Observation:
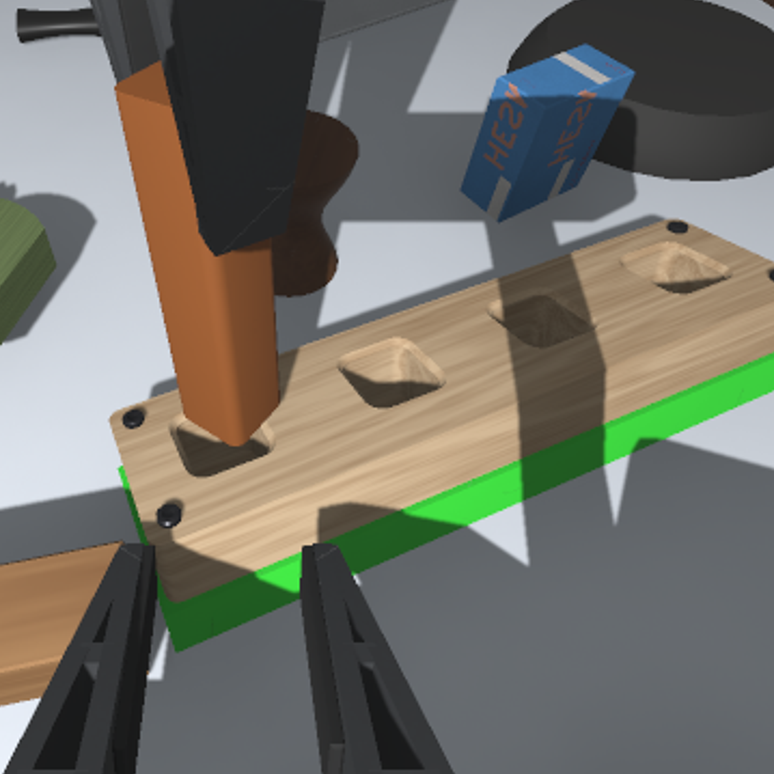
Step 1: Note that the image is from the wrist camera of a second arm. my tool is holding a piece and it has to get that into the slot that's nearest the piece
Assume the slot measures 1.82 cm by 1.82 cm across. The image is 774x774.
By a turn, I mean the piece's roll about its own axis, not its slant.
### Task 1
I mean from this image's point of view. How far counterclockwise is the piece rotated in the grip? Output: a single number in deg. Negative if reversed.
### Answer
26
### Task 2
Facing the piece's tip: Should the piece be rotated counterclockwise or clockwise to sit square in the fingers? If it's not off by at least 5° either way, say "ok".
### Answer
Counterclockwise
